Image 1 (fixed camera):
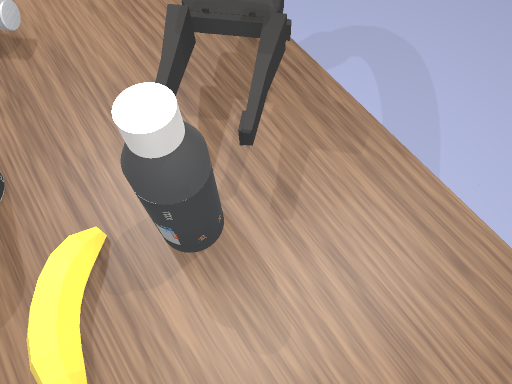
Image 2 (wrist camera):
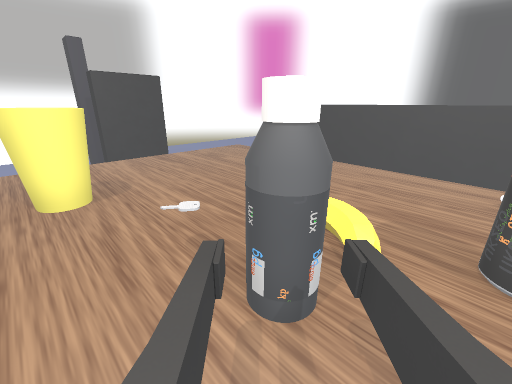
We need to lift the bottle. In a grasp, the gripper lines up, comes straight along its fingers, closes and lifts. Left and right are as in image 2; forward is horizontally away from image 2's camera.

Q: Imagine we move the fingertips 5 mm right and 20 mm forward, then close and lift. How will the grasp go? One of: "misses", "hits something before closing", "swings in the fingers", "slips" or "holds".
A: slips

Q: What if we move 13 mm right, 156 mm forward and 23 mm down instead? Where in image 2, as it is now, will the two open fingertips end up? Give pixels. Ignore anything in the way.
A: (256, 187) and (302, 187)

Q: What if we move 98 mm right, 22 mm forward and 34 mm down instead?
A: (411, 286) and (499, 286)
